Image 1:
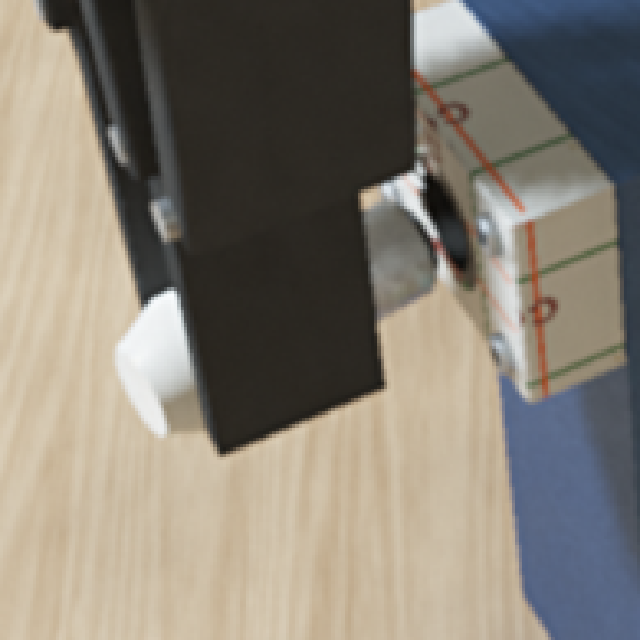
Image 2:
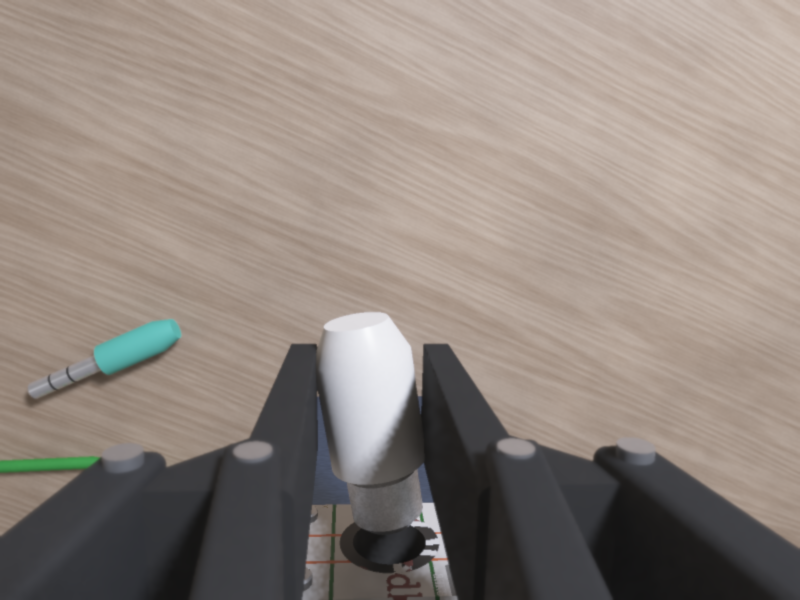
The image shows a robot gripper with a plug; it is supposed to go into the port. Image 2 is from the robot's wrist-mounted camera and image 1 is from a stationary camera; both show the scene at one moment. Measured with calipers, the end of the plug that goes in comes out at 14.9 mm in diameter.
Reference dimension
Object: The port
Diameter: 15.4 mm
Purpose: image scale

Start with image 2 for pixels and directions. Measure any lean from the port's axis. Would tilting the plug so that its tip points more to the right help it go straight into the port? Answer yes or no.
no
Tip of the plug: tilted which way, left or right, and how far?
9.6° to the right
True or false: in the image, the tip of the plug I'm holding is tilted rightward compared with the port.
True
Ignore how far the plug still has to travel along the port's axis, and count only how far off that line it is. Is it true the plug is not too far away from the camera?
No
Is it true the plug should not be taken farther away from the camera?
Yes
